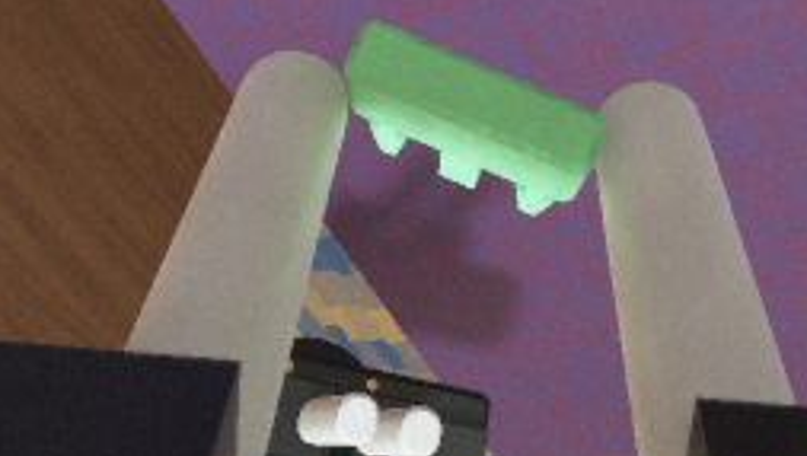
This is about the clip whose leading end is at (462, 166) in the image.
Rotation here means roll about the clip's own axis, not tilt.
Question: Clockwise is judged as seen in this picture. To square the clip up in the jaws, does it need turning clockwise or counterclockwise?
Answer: counterclockwise
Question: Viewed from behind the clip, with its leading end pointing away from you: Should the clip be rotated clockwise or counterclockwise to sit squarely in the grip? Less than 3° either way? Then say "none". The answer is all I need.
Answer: counterclockwise
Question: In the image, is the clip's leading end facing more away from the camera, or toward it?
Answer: away
